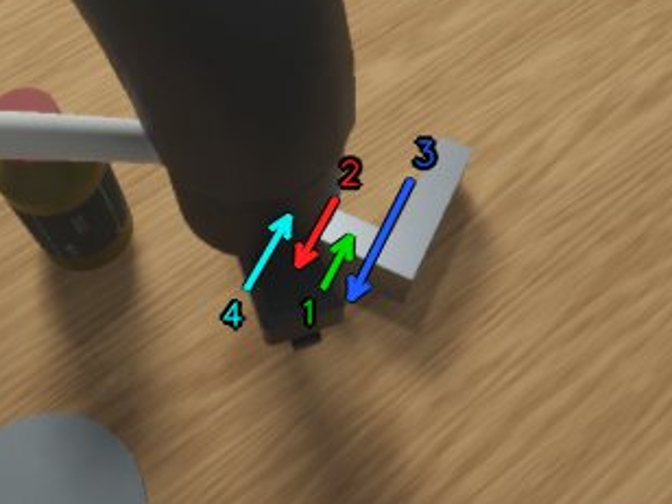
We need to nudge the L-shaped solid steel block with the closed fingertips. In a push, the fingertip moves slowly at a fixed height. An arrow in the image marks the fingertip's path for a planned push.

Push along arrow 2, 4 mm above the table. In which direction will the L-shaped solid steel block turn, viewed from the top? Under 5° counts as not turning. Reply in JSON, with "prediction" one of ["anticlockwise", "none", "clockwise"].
{"prediction": "anticlockwise"}
